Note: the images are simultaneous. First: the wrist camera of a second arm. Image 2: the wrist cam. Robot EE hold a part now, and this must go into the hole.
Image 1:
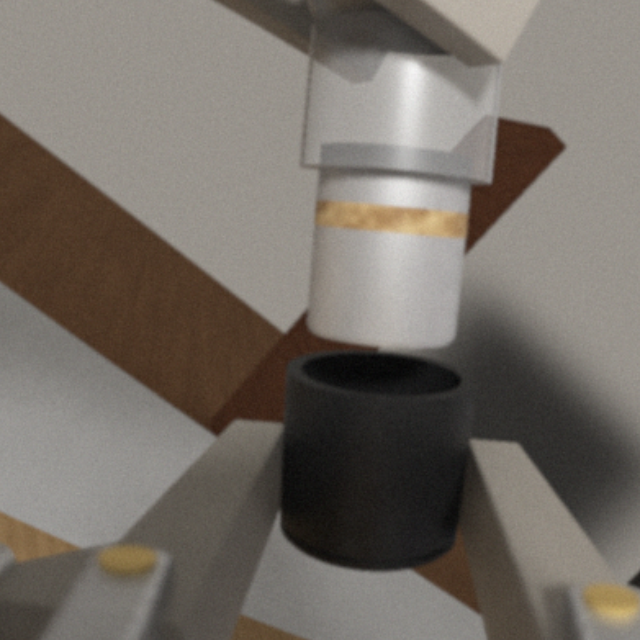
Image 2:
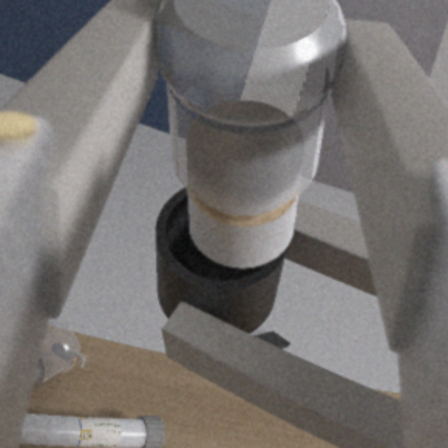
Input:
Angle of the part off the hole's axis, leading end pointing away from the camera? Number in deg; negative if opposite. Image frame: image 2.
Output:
-2
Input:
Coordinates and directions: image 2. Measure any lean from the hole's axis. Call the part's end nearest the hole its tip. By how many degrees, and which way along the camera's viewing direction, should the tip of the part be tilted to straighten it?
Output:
2° away from the camera
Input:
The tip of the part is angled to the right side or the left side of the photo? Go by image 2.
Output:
It is angled to the right side.
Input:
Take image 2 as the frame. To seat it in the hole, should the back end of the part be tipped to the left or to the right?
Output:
right
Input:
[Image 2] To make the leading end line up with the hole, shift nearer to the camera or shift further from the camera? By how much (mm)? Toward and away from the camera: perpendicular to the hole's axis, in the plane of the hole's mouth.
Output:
2.3 mm further
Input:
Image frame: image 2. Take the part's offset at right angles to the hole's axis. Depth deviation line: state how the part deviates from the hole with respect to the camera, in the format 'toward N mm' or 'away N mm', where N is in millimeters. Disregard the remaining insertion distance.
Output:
toward 2.3 mm
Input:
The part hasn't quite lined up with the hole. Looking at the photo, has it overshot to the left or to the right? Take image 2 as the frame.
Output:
It has overshot to the right.
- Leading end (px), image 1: (380,334)
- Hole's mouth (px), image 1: (381,372)
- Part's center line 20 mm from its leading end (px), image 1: (394,185)
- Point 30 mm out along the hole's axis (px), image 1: (400,157)
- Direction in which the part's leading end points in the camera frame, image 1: [-0.09, 0.96, 0.28]
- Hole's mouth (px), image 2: (222,231)
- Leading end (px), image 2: (241,226)
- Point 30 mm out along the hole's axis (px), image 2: (231,135)
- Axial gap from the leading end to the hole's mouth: 6.3 mm
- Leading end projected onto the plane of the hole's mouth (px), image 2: (239,243)
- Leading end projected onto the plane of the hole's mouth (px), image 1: (376,379)
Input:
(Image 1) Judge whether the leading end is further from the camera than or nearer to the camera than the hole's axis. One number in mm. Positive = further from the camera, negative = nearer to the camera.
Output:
-4.3
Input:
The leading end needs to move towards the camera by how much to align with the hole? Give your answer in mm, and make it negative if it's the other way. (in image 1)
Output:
-4.3
